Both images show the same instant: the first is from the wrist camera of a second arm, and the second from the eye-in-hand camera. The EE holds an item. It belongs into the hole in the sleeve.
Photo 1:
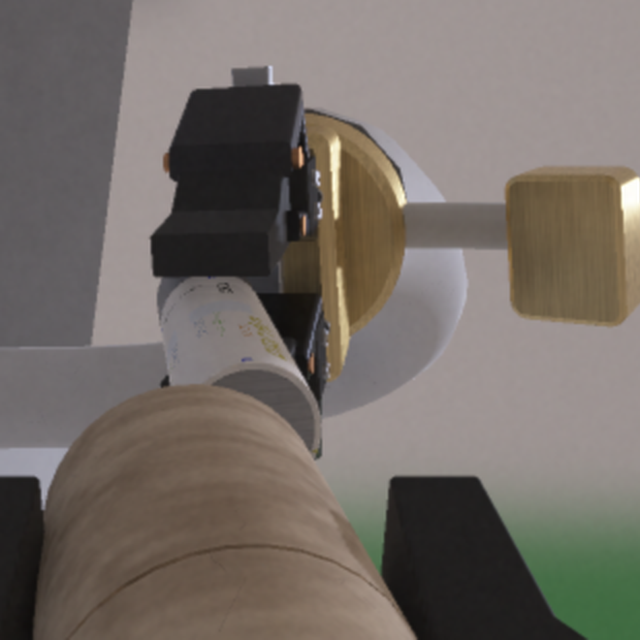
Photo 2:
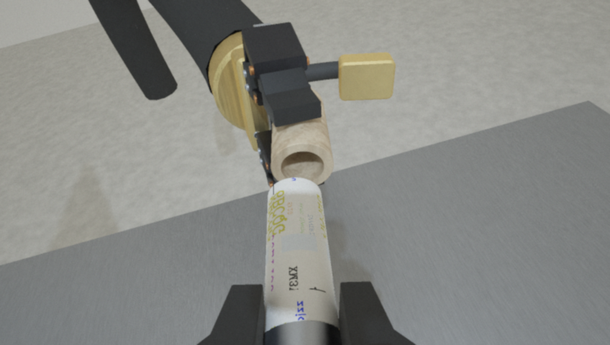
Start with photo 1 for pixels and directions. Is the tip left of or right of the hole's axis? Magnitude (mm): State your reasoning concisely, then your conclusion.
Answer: Tip at [251, 432], hole at [185, 519]
Gap along the axis ≈ 29.6 mm
Pushed straight in, it lands at [300, 541]
Its miss has a component of 101.8 px right
Scale that way ≈ 9.03 px/mm
Offset = 101.8 / 9.03 = 11.3 mm
Answer: right, 11.3 mm
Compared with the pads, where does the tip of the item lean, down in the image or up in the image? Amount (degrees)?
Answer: down, 2°
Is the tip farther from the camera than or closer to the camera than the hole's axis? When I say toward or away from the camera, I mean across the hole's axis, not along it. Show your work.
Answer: Photo 1: tip at [251, 432], hole at [185, 519]
Photo 2: tip at [294, 196], hole at [302, 167]
Let g be the gap along the axis, d the offset away from photo 1's camera, and s the offset to the right in photo 1
s ≈ 11.3 mm
In photo 1 it looks 8.9 mm out along the axis: 0.48 g - 0.87 d + 0.09 s = 8.9
In photo 2 it looks 11.1 mm out along the axis: 0.69 g - 0.21 d - 0.69 s = 11.1
Solving: g = 29.6 mm, d = 7.3 mm
Answer: farther
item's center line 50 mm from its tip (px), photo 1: [213, 326]
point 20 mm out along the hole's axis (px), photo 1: [168, 442]
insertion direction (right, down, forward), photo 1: [0.15, 0.10, -0.98]
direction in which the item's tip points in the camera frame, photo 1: [0.11, 0.11, -0.99]
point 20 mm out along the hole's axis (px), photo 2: [304, 198]
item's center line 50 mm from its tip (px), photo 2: [301, 327]
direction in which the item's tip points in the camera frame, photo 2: [-0.06, -0.67, 0.74]
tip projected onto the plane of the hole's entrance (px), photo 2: [292, 148]
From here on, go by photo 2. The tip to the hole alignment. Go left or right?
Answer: right
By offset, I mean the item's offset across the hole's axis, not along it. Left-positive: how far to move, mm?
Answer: -4.1 mm
